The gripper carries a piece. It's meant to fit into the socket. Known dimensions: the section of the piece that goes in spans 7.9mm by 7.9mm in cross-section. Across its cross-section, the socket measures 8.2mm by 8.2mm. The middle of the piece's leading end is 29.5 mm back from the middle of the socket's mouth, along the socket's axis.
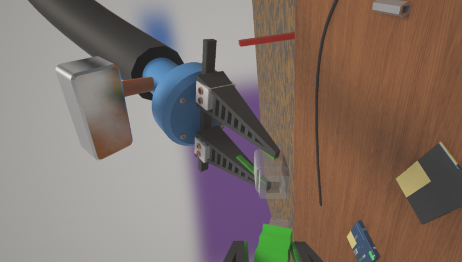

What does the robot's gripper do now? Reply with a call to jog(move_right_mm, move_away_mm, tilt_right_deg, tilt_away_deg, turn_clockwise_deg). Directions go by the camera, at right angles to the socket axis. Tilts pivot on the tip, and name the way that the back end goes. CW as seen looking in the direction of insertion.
jog(0.9, 2.0, 18, 2, 5)
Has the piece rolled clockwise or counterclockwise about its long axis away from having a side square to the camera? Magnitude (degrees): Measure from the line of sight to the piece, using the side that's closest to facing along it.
counterclockwise, 10 degrees
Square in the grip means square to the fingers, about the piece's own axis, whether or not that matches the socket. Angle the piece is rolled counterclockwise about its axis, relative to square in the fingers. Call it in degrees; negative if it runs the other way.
6
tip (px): [279, 224]
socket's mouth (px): [273, 187]
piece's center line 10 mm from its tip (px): [276, 242]
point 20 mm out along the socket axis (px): [279, 212]
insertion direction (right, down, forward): [0.02, -0.42, 0.91]
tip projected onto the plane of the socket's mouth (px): [271, 185]
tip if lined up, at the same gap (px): [282, 227]
